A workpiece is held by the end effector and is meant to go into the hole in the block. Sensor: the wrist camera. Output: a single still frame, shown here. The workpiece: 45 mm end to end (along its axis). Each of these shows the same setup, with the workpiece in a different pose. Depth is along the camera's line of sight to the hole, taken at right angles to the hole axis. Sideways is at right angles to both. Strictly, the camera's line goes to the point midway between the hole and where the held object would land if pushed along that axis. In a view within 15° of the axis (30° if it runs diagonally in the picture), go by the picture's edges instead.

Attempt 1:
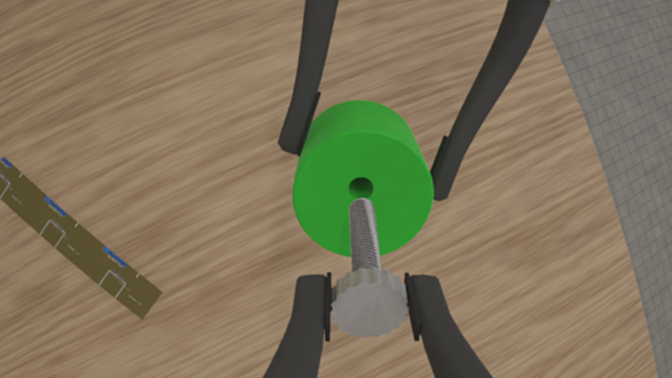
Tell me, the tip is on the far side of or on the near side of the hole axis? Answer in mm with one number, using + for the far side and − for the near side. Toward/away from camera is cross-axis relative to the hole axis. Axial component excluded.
3

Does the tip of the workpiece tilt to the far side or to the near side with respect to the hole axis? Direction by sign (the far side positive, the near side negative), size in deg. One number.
-8

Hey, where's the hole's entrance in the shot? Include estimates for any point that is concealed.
[360, 188]

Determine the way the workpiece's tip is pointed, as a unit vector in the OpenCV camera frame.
[-0.01, -0.61, 0.79]

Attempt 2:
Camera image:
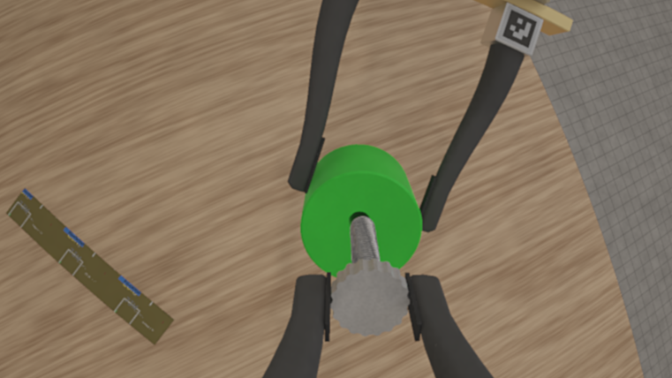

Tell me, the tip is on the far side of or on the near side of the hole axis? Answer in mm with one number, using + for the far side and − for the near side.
-10

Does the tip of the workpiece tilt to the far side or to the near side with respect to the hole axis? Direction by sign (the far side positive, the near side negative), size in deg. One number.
0

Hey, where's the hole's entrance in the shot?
[359, 221]

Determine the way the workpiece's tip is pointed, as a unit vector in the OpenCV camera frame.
[-0.01, -0.44, 0.90]

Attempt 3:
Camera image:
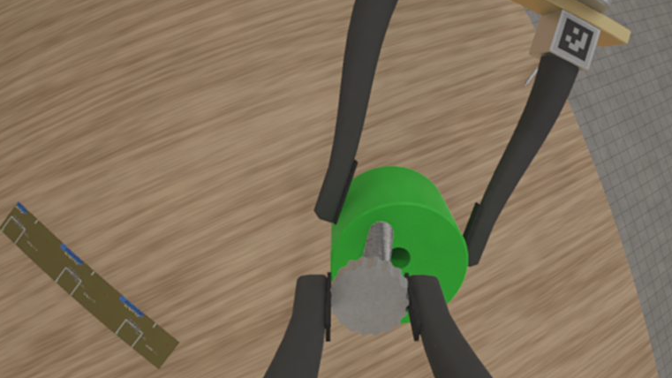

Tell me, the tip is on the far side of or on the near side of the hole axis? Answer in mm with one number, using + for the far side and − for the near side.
-11

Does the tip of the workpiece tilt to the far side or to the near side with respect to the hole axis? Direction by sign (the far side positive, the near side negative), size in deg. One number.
4

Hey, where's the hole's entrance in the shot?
[398, 258]

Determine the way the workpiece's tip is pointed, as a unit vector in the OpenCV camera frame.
[0.14, -0.39, 0.91]

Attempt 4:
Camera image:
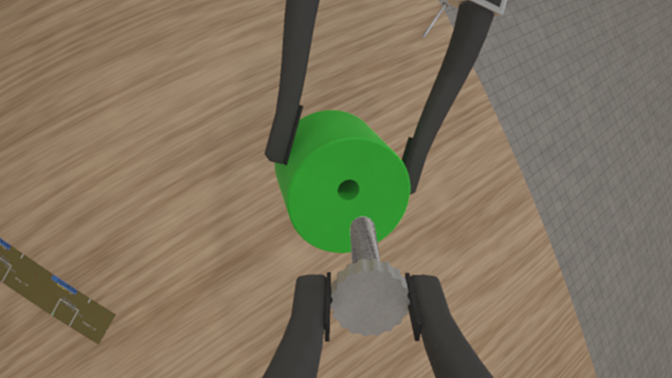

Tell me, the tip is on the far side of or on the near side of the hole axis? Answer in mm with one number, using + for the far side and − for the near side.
0

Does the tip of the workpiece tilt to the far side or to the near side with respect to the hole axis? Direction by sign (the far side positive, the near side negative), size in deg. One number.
10

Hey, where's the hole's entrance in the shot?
[348, 189]

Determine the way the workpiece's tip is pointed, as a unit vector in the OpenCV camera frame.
[-0.01, -0.44, 0.90]

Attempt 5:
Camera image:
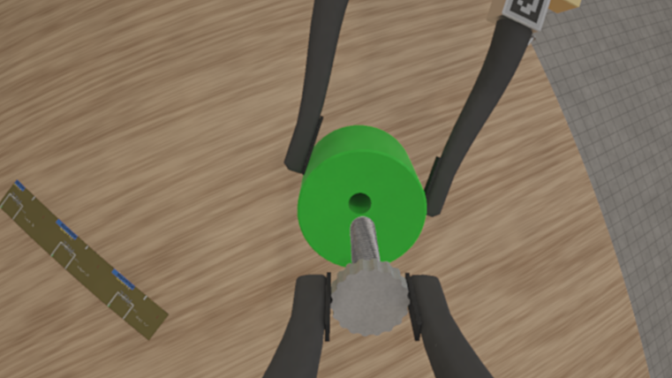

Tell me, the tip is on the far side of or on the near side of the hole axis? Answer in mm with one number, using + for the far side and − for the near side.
0

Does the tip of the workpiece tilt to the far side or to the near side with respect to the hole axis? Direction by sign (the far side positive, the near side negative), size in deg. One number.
0

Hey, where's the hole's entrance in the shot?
[359, 203]

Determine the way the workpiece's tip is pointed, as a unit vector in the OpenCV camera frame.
[-0.01, -0.44, 0.90]

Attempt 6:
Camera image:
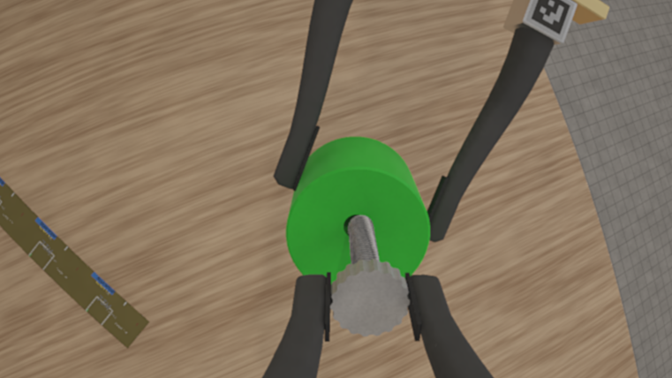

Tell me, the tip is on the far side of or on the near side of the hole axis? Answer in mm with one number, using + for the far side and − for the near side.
0

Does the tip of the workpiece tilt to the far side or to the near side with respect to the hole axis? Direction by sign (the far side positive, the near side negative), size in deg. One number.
-1

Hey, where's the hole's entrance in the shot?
[356, 226]

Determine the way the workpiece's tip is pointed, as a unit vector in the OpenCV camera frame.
[-0.02, -0.45, 0.89]

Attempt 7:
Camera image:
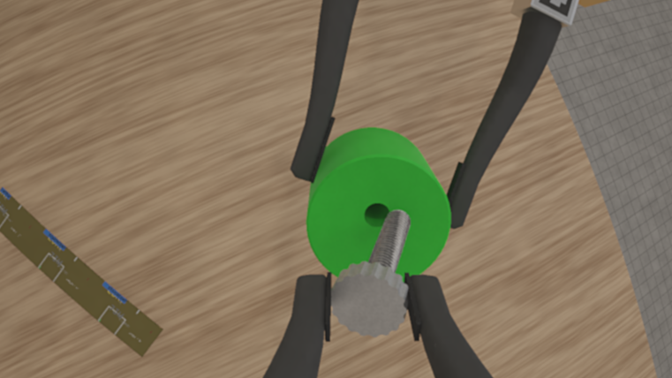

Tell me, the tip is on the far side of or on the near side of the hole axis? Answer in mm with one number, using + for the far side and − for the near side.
3

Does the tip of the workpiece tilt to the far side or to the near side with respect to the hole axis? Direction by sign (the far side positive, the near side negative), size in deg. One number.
-1

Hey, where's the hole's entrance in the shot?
[377, 215]

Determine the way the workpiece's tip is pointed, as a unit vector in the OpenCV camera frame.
[0.26, -0.50, 0.82]

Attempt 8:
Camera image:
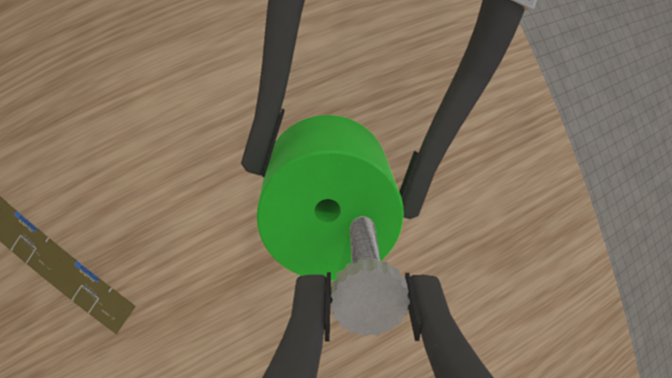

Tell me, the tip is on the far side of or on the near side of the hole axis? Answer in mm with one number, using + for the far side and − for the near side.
7

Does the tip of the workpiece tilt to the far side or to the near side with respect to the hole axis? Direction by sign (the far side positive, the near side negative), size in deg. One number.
5

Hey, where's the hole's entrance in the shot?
[327, 210]

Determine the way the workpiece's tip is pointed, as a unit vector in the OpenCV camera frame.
[-0.01, -0.44, 0.90]
